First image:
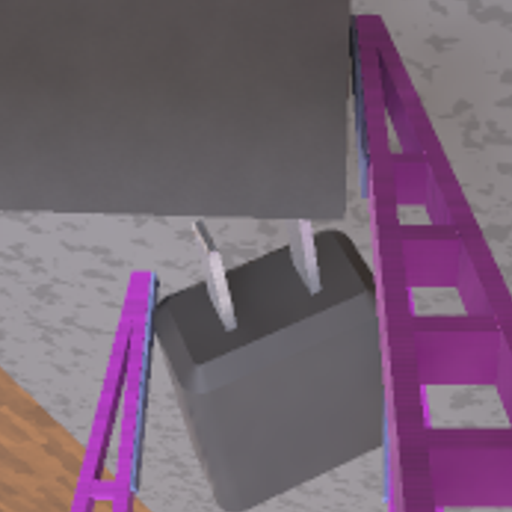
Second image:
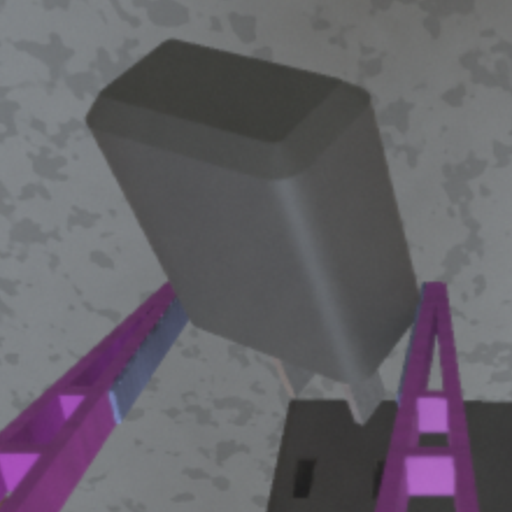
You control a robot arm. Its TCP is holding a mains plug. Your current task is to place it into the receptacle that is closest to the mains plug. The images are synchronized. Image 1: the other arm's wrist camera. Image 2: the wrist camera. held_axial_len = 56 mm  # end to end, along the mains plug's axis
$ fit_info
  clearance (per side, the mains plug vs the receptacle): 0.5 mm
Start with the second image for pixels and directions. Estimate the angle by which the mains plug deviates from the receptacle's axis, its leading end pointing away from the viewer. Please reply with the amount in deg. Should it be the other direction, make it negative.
-2
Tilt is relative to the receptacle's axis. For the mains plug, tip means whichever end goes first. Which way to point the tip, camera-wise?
Away from the camera.
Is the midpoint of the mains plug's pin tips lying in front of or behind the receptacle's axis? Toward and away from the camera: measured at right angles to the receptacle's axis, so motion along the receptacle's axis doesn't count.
Behind
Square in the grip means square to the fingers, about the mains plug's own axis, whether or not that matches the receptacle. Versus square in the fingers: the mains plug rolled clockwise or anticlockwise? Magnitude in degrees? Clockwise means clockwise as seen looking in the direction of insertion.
Clockwise, 27°
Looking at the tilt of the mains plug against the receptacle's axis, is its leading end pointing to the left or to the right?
Right
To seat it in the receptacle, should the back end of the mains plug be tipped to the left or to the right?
right
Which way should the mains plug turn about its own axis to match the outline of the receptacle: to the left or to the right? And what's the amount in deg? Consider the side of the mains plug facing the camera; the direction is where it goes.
Right, 27°
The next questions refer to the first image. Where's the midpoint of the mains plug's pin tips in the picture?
[249, 217]
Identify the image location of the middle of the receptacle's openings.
[246, 171]
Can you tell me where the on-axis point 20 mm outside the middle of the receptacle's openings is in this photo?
[253, 274]
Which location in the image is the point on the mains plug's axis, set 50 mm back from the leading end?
[291, 421]
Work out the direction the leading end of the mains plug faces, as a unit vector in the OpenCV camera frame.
[-0.11, -0.73, -0.68]
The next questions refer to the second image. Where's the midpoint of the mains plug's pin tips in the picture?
[337, 396]
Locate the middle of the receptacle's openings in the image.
[342, 477]
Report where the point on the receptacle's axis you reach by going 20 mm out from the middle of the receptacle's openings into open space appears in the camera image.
[323, 402]
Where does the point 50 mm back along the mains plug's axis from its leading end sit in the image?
[235, 129]
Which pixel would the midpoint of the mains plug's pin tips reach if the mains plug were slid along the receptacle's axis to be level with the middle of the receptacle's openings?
[350, 450]
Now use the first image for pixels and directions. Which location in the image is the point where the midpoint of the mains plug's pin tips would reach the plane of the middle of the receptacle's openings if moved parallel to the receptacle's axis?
[244, 139]
